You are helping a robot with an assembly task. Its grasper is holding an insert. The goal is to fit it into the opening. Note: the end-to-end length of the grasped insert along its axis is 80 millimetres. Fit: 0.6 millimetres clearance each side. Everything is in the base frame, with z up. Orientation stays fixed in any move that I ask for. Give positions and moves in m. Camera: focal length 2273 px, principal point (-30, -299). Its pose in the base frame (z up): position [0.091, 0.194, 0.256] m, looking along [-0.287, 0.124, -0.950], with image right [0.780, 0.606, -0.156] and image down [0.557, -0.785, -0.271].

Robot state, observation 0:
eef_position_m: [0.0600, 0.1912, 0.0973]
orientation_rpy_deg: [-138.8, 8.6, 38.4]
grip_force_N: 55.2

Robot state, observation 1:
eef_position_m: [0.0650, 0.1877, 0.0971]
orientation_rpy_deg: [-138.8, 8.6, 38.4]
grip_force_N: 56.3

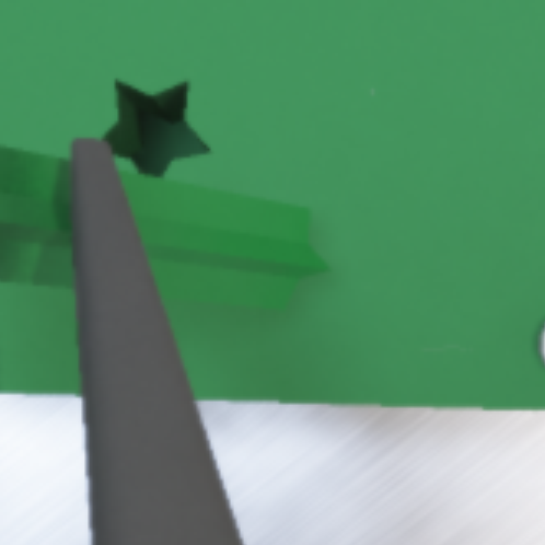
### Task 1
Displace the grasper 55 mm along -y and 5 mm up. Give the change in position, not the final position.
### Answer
[0.0000, -0.0550, 0.0050]
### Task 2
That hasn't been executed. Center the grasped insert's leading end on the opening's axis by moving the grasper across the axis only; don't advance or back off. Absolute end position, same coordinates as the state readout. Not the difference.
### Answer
[0.0488, 0.1894, 0.0971]
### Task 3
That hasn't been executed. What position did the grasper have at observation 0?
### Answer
[0.0600, 0.1912, 0.0973]
